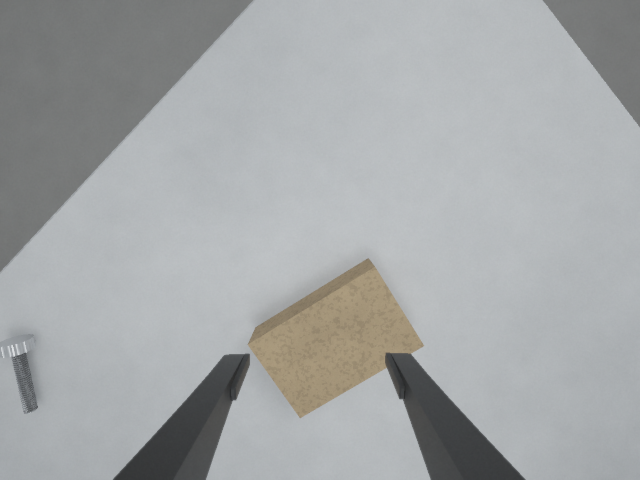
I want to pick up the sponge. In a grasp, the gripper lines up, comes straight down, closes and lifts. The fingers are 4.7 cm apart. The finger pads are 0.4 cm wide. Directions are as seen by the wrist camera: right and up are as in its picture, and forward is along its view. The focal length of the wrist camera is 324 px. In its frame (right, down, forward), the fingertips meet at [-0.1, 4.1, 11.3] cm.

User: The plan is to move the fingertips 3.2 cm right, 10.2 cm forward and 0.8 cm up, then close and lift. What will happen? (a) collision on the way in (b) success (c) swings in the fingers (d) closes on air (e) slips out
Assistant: a
